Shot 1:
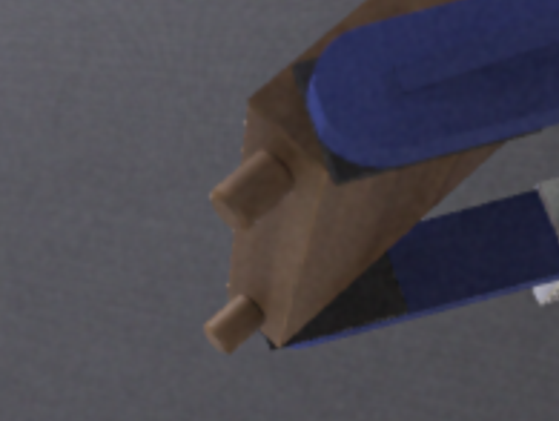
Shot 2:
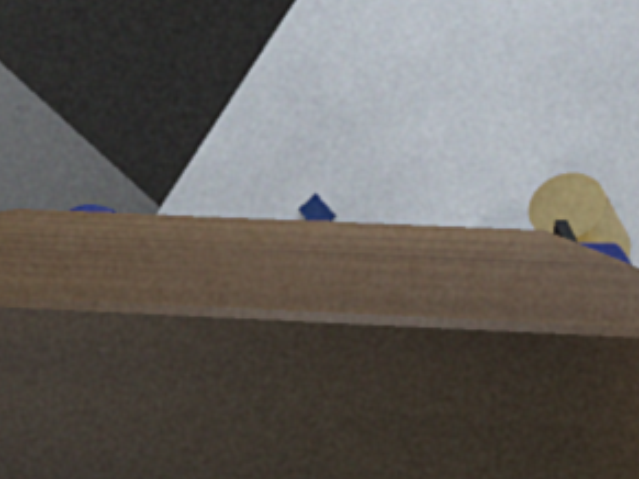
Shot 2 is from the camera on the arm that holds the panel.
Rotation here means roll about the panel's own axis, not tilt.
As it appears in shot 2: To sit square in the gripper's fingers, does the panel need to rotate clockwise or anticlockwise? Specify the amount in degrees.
anticlockwise, 2°
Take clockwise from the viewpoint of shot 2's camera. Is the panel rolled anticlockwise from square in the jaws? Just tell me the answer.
no
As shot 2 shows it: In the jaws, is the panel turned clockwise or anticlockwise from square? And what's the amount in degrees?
clockwise, 2°
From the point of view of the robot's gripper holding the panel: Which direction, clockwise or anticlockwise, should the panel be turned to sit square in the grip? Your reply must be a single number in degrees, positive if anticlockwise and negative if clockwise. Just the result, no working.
2
